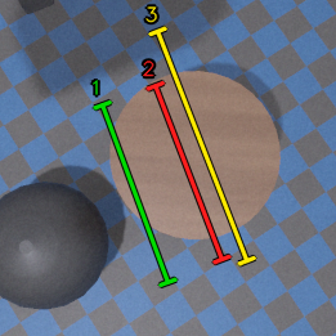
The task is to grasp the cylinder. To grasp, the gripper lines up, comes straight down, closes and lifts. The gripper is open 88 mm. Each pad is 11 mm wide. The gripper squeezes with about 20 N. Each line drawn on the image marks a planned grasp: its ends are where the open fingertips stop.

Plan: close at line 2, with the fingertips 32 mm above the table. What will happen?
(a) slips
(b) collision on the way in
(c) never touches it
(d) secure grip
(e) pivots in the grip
d
